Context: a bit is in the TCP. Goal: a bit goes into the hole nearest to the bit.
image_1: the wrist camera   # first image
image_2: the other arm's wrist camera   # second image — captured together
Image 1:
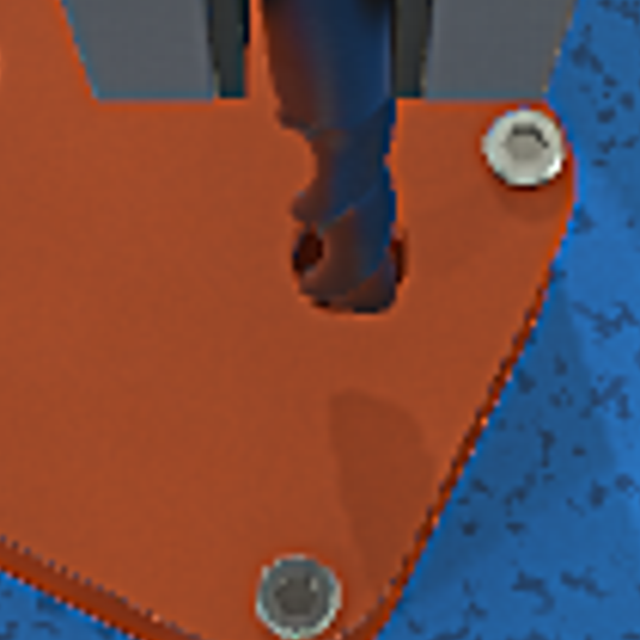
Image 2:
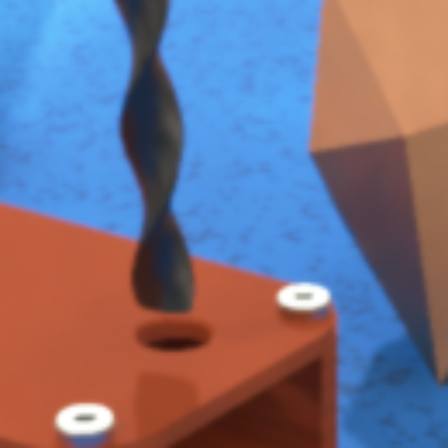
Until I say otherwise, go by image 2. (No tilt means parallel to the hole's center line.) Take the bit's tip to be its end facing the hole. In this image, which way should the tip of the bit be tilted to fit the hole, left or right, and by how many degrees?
Left, 2 degrees

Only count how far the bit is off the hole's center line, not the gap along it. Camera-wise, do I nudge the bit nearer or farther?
farther

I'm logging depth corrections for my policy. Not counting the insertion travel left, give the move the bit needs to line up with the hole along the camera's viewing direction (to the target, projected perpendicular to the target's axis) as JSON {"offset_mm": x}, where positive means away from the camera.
{"offset_mm": 4}

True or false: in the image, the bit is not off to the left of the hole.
False

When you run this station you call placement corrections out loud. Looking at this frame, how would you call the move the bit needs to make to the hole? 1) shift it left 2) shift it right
2

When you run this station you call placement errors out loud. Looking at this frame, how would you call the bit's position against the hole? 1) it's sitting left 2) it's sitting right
1
